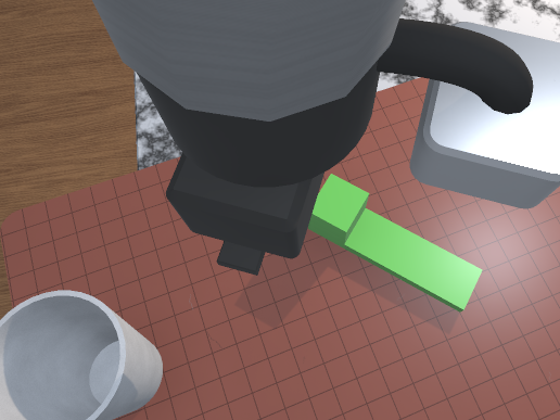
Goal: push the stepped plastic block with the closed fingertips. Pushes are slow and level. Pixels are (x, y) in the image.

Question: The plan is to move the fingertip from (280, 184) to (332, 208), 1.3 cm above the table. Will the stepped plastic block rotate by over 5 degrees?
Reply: No.
